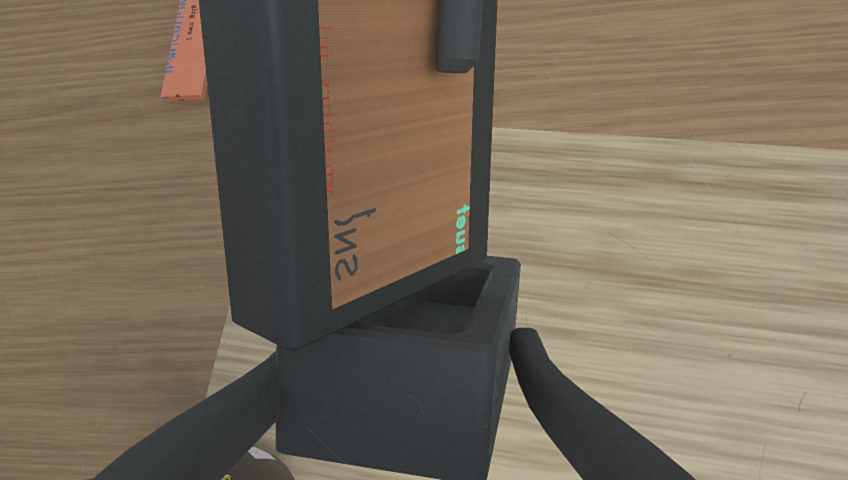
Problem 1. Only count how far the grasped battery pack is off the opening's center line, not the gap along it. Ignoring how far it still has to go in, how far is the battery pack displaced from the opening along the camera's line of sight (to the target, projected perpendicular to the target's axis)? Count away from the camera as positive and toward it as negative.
-18.2 mm
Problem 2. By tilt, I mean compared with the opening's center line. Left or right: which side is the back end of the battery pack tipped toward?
Left
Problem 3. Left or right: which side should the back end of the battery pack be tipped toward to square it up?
Right
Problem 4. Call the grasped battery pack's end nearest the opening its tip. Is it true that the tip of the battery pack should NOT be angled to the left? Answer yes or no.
no
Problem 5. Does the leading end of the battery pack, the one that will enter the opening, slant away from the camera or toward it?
away
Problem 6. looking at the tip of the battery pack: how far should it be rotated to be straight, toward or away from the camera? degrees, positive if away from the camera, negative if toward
-9°
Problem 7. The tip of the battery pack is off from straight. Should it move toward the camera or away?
toward
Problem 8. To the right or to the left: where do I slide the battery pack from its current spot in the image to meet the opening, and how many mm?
To the right, 13.1 mm
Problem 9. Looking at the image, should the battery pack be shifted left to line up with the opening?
No
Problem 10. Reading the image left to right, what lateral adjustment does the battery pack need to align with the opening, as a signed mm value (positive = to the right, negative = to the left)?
+13.1 mm
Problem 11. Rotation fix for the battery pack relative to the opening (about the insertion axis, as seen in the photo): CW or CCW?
CCW
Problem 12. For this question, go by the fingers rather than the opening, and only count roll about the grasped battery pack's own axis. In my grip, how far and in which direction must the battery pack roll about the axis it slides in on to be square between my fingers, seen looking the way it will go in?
28° counterclockwise
